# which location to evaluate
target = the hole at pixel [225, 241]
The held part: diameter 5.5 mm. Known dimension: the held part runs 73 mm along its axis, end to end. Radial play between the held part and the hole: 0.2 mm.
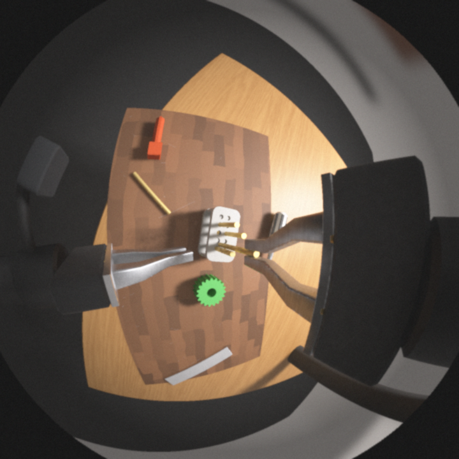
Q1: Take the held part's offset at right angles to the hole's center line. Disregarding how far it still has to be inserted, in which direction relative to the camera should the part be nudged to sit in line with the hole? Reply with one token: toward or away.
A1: away

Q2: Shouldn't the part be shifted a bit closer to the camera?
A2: No

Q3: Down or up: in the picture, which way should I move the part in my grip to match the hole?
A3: up

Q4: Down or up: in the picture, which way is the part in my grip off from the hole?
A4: down
